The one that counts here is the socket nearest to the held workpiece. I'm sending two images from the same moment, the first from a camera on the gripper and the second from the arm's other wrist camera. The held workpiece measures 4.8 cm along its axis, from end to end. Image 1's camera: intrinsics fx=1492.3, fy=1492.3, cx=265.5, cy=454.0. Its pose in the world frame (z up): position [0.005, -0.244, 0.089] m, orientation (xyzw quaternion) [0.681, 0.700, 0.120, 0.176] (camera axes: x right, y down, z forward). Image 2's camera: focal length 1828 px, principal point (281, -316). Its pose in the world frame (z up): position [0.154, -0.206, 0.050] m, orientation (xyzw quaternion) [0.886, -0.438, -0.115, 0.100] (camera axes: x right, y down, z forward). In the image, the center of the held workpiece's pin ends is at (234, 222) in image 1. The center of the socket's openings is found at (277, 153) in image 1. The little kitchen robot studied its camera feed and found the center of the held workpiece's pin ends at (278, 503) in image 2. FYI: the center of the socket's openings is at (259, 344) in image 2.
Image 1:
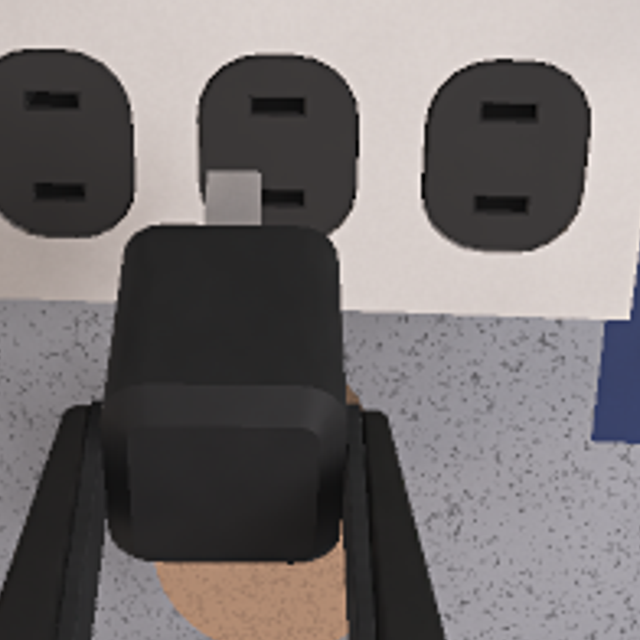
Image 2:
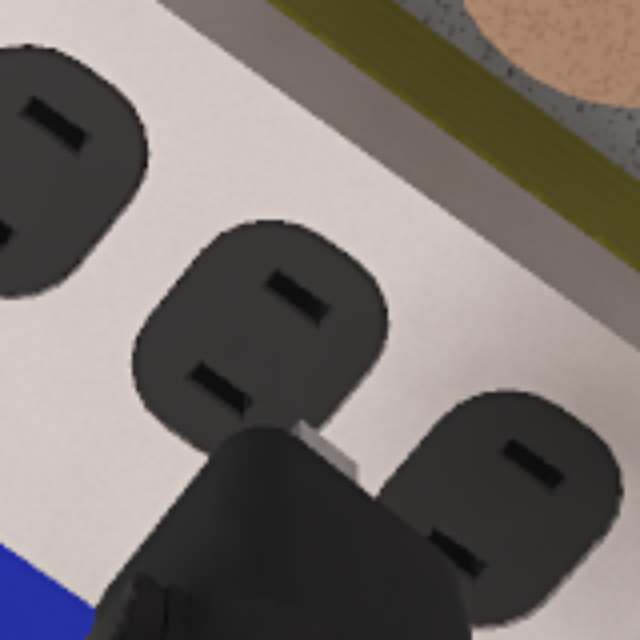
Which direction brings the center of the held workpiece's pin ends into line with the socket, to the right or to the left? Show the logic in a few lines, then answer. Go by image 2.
Tip at (278, 503), socket at (259, 344)
Gap along the axis ≈ 22.9 mm
Pushed straight in, it lands at (286, 363)
Its miss has a component of 28.5 px to the right
Scale that way ≈ 9.99 px/mm
Offset = 28.5 / 9.99 = 2.9 mm
Answer: Left
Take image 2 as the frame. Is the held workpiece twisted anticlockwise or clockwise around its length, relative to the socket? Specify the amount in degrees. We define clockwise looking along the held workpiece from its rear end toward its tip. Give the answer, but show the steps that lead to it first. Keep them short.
Across its tip, its midline runs from (250, 480) to (306, 525)
Matched to the socket, that would run from (250, 481) to (307, 524)
So it's rolled about 1° clockwise
Answer: Clockwise, 1°
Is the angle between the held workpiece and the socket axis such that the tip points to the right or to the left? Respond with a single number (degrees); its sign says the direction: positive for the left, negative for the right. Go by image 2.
1
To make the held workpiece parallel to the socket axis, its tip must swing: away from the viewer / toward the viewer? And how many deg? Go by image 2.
Toward, 10°
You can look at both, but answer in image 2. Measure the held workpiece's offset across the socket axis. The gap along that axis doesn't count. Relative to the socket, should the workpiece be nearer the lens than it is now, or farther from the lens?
Nearer
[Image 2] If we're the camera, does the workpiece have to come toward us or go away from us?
toward us
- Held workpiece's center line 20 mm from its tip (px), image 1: (230, 322)
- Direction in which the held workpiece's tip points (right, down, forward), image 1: [0.01, -0.66, 0.75]
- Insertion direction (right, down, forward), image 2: [0.03, -0.17, 0.98]
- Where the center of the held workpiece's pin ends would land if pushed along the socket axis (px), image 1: (252, 153)
